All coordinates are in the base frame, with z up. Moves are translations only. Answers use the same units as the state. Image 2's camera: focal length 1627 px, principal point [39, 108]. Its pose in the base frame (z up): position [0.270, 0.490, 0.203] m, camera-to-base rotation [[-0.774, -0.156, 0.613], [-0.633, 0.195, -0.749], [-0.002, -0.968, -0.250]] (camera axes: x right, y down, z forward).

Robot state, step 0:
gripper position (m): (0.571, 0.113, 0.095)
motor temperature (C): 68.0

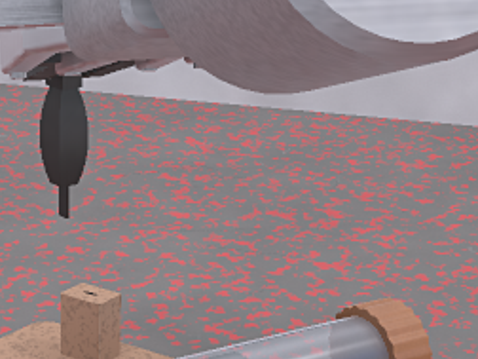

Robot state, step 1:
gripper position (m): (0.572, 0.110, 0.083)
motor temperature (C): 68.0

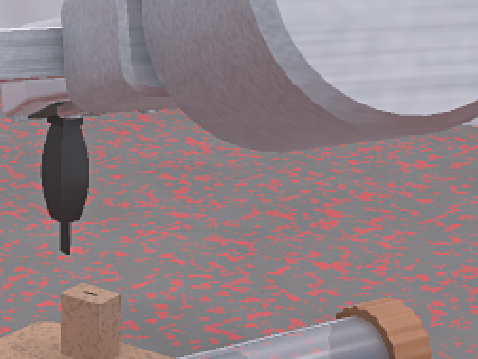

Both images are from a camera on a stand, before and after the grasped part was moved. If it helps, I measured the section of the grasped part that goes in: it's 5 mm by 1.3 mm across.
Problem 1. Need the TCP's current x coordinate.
0.572
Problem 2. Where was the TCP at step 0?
(0.571, 0.113, 0.095)
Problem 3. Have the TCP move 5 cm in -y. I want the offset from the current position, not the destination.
(0.000, -0.050, 0.000)
